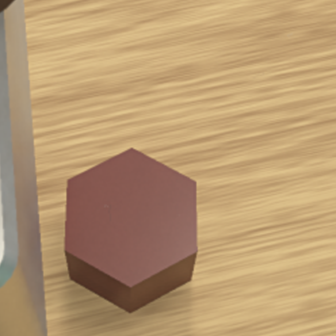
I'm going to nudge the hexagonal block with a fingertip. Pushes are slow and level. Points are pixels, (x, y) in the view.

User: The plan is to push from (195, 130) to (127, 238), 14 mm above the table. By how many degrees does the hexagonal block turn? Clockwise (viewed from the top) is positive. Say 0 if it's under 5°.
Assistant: 0

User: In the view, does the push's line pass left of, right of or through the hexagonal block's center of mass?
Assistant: Through it

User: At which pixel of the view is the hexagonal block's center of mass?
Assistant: (131, 231)
